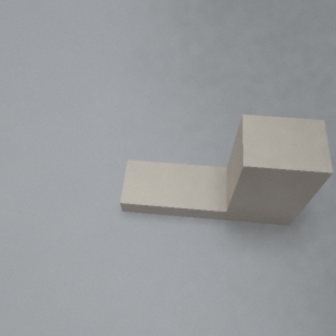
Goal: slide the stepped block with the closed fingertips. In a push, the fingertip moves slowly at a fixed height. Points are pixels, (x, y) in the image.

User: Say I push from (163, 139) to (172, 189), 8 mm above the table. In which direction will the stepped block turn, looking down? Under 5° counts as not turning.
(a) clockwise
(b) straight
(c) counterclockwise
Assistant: c

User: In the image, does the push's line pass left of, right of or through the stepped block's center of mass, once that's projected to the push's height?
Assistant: Left of it

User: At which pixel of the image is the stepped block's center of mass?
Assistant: (244, 178)

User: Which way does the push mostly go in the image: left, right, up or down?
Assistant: down
